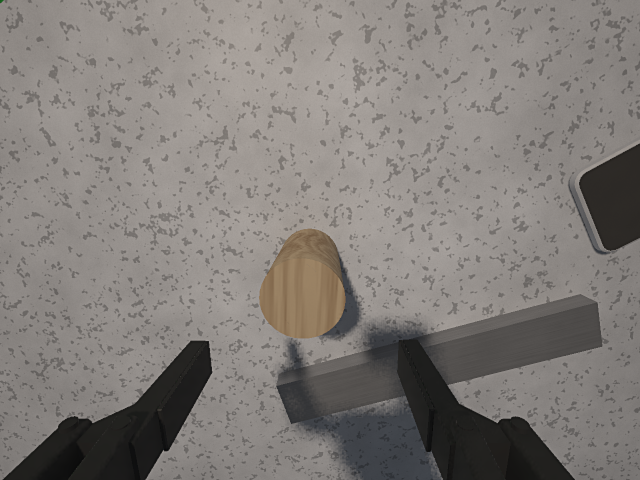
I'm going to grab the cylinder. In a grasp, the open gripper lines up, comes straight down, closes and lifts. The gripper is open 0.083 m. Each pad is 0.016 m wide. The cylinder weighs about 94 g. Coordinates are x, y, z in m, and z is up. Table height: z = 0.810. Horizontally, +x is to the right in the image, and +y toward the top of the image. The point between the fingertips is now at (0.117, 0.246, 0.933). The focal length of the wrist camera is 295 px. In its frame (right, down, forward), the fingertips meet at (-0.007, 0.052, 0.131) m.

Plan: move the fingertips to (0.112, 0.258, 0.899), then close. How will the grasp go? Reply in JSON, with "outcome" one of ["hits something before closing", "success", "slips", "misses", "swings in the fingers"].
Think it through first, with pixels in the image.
Open fingertips: (224, 299) and (376, 298)
Their height above the table: 0.089 m
Way in: clear.
Between the pads: nothing. They close 0.003 m short of it.
Answer: {"outcome": "misses"}
